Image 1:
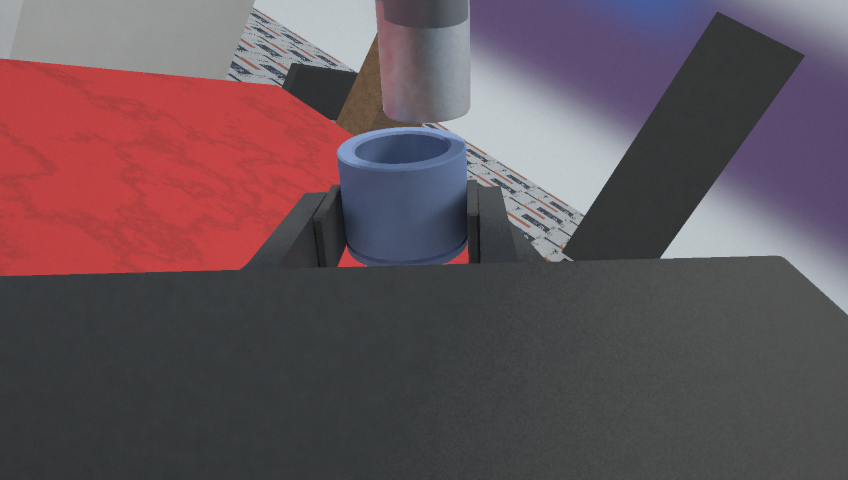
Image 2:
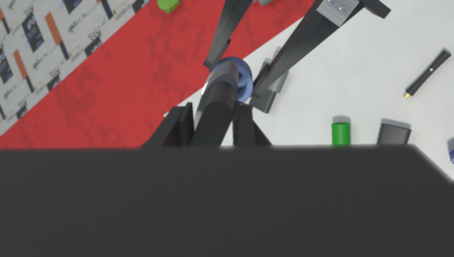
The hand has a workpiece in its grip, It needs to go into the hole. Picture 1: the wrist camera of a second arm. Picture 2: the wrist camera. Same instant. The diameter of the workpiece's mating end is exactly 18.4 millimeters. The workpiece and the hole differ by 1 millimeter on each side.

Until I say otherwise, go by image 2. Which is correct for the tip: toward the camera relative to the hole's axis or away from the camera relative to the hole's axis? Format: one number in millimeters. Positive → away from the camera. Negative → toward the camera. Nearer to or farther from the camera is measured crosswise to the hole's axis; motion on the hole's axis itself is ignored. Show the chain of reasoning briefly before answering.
Image 2: tip at (221, 84), hole at (230, 86)
Image 1: tip at (427, 111), hole at (401, 146)
Let g be the gap along the axis, d the offset away from image 2's camera, and s the offset to the right in image 2
s ≈ -5.5 mm
In image 2 it looks -0.3 mm out along the axis: 0.27 g + 0.96 d + 0.05 s = -0.3
In image 1 it looks 7.0 mm out along the axis: 0.95 g + 0.31 d - 0.09 s = 7.0
Solving: g = 7.5 mm, d = -2.1 mm
So: -2.1
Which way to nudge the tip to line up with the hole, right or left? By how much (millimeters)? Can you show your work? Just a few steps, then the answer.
Tip at (221, 84), hole at (230, 86)
Gap along the axis ≈ 7.5 mm
Pushed straight in, it lands at (222, 81)
Its miss has a component of 8.8 px left
Scale that way ≈ 1.62 px/mm
Offset = 8.8 / 1.62 = 5.4 mm
So: Right, 5.4 mm
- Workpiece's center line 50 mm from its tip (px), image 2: (214, 112)
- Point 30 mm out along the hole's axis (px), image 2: (228, 100)
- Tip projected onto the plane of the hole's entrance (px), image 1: (428, 145)
